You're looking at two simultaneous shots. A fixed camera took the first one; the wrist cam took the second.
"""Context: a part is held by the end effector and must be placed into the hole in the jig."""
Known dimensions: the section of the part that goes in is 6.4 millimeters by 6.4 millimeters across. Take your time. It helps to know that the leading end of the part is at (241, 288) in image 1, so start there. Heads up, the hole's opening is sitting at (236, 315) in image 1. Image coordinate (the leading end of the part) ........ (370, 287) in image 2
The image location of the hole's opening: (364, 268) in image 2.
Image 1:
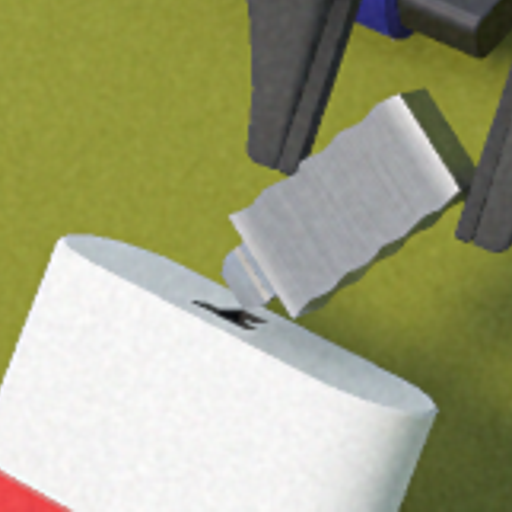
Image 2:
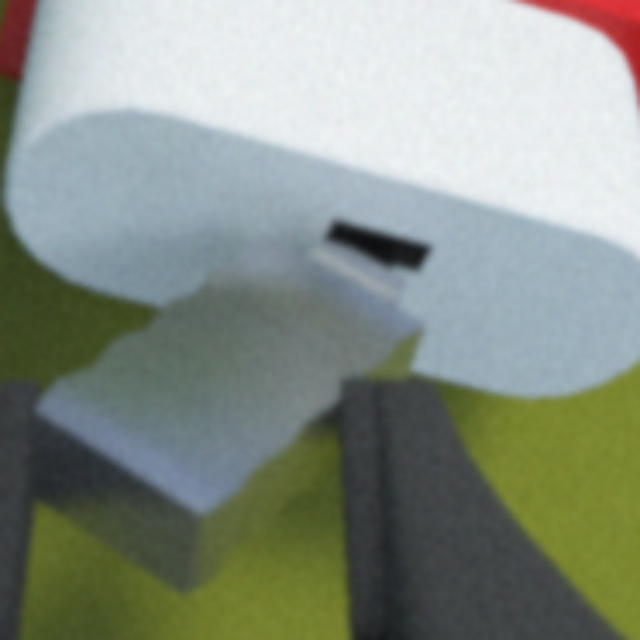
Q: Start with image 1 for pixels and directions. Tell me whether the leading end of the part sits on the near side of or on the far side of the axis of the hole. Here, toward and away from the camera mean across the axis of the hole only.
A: near side
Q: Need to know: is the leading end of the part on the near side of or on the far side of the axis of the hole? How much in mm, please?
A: 1.1 mm to the near side
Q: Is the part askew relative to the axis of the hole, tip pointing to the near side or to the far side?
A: far side
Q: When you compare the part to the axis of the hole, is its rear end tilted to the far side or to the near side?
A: near side
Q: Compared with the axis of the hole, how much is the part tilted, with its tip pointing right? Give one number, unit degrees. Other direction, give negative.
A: -28
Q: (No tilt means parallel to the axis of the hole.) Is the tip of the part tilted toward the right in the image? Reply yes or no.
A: no
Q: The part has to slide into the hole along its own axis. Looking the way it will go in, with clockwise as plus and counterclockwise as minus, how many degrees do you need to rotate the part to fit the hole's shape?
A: +11°
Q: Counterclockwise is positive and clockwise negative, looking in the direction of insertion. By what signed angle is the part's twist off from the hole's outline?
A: +11°
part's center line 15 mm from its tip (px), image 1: (346, 209)
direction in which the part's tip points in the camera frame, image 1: [-0.78, 0.58, 0.25]
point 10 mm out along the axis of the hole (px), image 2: (366, 375)
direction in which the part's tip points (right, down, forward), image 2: [0.54, -0.46, 0.70]
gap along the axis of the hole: 3.1 mm
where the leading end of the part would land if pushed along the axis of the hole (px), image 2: (370, 255)
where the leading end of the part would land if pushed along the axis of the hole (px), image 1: (230, 315)
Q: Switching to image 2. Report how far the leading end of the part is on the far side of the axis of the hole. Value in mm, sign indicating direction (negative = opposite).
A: -1.2
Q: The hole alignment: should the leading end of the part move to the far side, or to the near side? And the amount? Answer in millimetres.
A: 1.2 mm to the far side
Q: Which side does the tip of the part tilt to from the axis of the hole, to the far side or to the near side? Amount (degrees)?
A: 16° to the far side
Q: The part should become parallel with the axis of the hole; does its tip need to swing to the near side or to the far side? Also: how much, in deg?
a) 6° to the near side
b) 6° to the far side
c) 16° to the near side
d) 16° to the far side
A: c
